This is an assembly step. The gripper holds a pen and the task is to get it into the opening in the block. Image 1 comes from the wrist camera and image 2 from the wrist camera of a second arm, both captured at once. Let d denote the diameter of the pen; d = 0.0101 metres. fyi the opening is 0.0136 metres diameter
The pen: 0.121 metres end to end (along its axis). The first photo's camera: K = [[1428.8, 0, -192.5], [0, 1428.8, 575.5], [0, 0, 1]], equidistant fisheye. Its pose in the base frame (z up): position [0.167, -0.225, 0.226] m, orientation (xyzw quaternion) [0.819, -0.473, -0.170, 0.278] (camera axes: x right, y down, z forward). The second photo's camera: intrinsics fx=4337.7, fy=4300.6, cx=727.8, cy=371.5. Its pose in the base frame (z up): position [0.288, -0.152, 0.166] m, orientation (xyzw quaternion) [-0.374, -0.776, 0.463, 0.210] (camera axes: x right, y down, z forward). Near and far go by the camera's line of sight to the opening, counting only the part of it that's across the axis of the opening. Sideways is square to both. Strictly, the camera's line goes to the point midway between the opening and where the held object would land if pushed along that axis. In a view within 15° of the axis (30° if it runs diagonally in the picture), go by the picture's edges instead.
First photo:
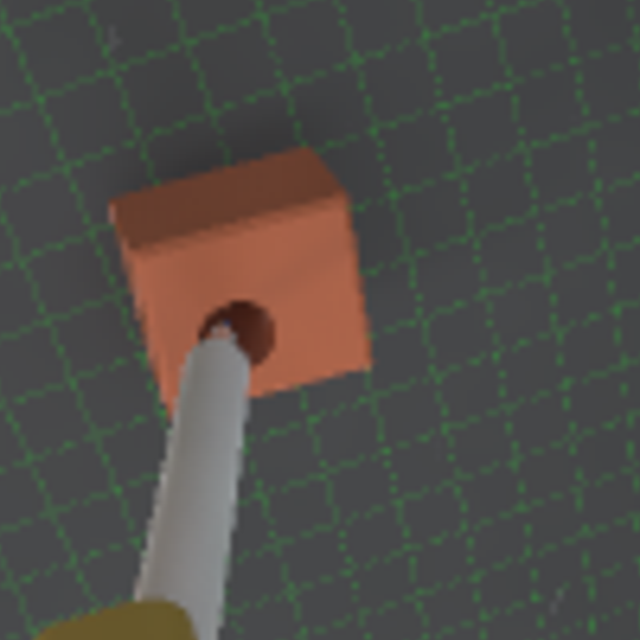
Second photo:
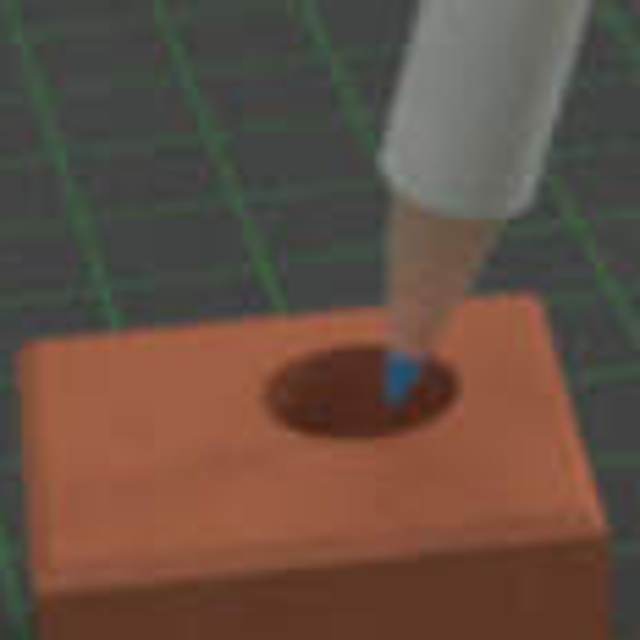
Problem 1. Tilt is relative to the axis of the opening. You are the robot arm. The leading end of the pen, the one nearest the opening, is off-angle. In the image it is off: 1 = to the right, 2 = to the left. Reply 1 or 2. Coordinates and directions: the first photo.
1
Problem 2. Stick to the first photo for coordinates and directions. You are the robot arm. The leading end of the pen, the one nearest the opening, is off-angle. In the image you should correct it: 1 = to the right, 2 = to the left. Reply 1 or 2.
2
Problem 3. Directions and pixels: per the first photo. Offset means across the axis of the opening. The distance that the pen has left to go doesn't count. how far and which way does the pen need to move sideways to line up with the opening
1 mm right
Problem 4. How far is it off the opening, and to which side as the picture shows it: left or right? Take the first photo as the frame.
1 mm to the left
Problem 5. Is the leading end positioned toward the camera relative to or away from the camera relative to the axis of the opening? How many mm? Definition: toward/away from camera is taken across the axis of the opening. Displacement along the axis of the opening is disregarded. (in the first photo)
5 mm toward
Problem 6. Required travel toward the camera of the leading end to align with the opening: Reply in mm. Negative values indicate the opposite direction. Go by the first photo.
-5
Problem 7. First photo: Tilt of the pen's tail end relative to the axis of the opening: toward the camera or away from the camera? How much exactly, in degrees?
12 degrees toward
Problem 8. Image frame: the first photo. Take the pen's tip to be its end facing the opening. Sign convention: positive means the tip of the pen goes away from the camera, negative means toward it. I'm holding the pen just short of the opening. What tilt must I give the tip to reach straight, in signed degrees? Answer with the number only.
-12
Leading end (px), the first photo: x=223, y=321
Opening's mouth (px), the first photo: x=237, y=337
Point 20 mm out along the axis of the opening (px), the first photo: x=267, y=400
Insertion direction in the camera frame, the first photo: [0.02, -0.62, 0.79]
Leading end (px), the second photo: x=394, y=400
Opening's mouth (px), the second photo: x=360, y=391
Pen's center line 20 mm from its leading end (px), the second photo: x=461, y=158
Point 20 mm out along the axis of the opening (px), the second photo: x=341, y=128
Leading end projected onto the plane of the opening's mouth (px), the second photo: x=395, y=420
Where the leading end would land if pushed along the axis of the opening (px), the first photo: x=221, y=317
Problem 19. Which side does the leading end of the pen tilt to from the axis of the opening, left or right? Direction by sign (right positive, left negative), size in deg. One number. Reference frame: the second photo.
-16
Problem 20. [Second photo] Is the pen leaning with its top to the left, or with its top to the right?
Top to the right
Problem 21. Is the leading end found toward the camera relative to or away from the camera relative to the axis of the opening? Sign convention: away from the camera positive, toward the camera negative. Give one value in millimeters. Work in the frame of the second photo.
-4
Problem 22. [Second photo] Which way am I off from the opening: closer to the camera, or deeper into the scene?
Closer to the camera.
